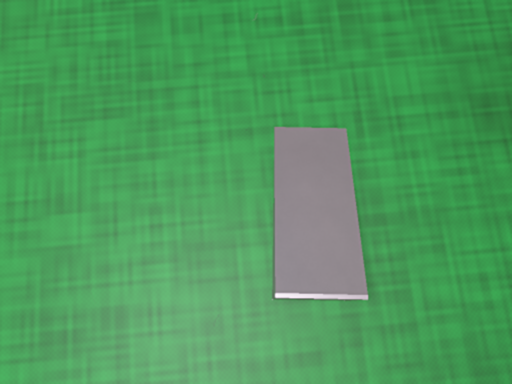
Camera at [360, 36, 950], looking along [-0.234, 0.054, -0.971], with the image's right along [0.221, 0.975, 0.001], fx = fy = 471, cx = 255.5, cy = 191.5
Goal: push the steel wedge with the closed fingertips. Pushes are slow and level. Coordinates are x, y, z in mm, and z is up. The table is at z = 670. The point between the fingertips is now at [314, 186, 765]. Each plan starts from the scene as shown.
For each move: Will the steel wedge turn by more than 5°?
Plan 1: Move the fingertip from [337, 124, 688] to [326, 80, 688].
No.
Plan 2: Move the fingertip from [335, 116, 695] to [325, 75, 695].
No.
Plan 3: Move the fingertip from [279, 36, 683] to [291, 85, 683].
Yes.
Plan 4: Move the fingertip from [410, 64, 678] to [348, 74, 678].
No.
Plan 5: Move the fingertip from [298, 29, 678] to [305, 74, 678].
Yes.
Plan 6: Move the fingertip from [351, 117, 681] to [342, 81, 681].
Yes.
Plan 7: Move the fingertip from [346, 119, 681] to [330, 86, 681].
No.
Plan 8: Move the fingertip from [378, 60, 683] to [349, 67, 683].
No.
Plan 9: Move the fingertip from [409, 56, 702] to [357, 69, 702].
No.
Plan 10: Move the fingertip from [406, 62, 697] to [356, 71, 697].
No.
